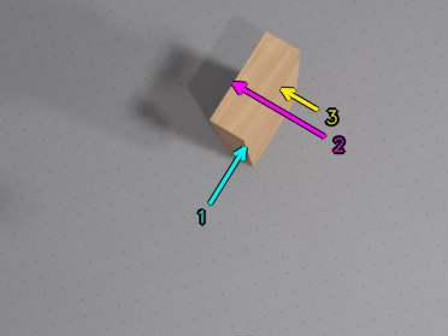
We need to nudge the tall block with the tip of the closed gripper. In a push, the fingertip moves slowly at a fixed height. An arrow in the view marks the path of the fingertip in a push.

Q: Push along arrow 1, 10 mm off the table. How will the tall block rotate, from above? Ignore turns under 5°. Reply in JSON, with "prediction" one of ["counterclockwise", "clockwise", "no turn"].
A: {"prediction": "no turn"}
